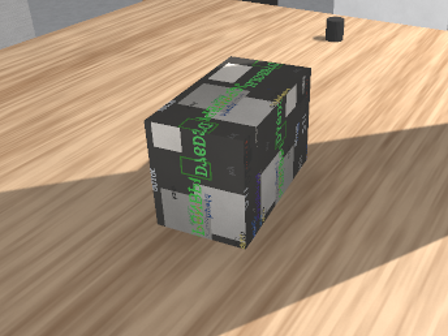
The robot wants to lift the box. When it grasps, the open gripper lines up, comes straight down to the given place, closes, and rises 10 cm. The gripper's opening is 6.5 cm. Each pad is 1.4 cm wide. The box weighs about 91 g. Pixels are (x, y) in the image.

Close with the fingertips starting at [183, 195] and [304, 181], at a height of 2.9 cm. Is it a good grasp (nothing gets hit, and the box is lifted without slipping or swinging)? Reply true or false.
false
